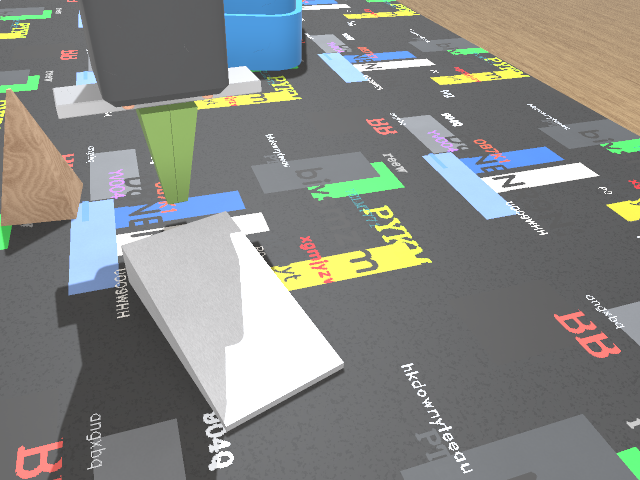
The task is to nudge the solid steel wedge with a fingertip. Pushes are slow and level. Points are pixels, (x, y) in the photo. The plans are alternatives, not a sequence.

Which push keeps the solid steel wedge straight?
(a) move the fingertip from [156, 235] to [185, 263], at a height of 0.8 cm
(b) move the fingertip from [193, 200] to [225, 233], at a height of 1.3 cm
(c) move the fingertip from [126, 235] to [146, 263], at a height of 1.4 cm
(a)

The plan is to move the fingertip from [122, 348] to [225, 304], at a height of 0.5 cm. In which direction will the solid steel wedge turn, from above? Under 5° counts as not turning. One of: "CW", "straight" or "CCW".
CCW

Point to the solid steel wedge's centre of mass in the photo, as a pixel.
[213, 293]

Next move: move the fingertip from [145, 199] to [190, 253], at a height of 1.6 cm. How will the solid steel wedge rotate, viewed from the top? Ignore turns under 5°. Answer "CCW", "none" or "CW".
none

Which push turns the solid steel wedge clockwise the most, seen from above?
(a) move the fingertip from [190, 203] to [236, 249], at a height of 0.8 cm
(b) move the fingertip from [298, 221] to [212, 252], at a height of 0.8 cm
(a)
